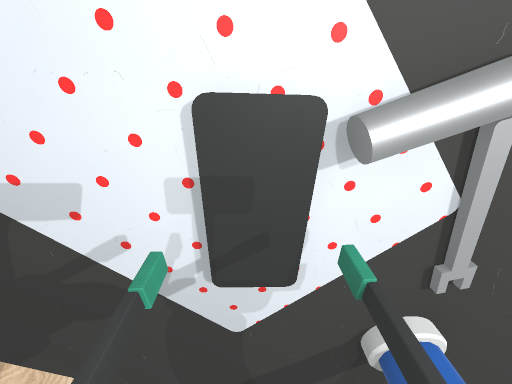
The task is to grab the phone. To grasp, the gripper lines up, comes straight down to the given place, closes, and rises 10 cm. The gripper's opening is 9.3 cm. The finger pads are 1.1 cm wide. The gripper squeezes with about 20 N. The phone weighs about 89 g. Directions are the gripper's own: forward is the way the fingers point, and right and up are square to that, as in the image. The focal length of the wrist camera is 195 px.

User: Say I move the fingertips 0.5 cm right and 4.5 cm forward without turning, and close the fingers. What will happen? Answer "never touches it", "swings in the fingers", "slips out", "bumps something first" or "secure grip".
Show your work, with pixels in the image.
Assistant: Open fingertips: [195, 212] and [320, 208]
Their height above the table: 0.4 cm
Way in: clear.
The fingers overlap it by 0.6 cm from their tips.
Width at the pads: 7.5 cm
Once gripped, the pads press on it head-on.
Weight: about 89 g
Center of mass: [256, 212], 0.2 cm horizontally from the middle of where it's gripped
The pads can hold that.
Answer: secure grip

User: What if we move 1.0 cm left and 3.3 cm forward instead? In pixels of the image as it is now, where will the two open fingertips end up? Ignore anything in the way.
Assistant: [168, 223] and [304, 218]

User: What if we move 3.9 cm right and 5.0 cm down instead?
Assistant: [243, 312] and [382, 306]
